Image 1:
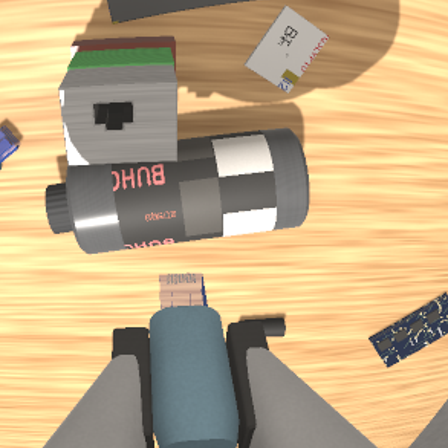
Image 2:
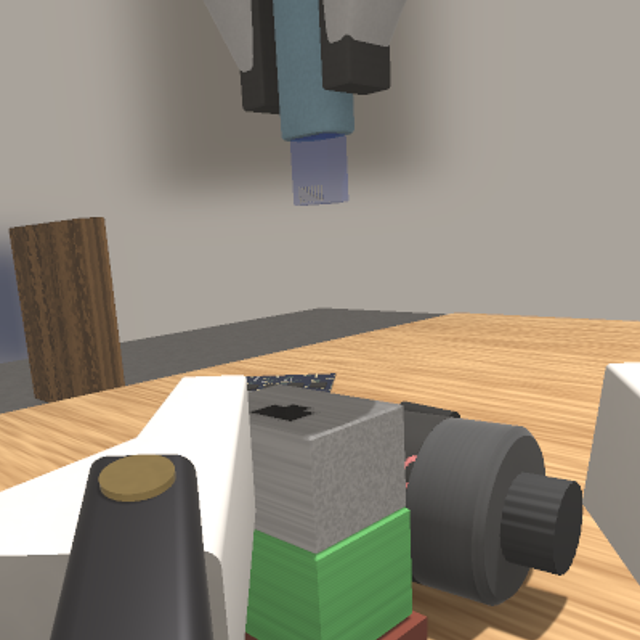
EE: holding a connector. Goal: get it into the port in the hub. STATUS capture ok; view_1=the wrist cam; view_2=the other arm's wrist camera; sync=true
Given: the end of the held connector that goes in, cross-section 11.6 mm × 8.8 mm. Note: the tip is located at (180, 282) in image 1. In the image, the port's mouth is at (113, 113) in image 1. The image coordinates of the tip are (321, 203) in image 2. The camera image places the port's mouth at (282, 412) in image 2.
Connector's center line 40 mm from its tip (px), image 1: (194, 407)
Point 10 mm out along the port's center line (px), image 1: (111, 125)
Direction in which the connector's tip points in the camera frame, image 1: [-0.06, -0.63, 0.78]
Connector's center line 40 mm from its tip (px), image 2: (311, 17)
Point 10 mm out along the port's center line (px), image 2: (278, 363)
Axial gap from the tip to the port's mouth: 40.6 mm
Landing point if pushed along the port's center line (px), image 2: (329, 372)
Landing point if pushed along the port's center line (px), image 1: (171, 202)
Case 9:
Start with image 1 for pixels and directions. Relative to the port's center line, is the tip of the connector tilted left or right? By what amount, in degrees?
0°
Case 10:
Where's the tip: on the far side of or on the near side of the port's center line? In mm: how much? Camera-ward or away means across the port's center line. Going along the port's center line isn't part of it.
Far side, 33.2 mm
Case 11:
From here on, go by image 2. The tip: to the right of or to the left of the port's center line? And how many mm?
Right, 11.1 mm
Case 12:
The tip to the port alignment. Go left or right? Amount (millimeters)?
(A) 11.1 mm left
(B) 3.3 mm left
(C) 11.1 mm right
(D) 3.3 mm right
A
